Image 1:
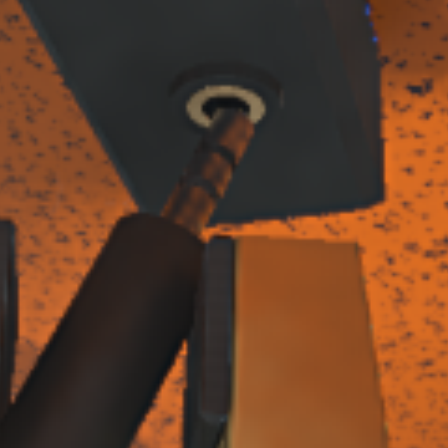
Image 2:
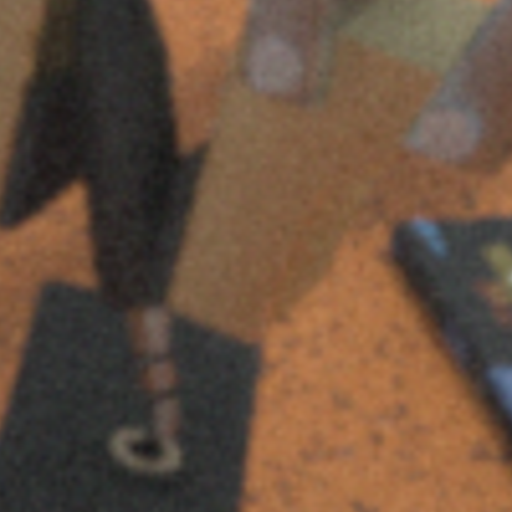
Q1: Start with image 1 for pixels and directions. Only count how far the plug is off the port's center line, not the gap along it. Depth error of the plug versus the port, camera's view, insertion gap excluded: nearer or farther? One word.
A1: nearer

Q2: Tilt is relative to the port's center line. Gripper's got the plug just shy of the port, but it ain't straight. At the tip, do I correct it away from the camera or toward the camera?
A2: Toward

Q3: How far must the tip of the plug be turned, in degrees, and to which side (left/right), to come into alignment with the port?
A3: 21.3 degrees, left

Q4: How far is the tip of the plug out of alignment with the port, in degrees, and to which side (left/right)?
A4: 21.3 degrees, right

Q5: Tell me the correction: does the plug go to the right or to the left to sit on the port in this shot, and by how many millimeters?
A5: To the left, 1 millimeter
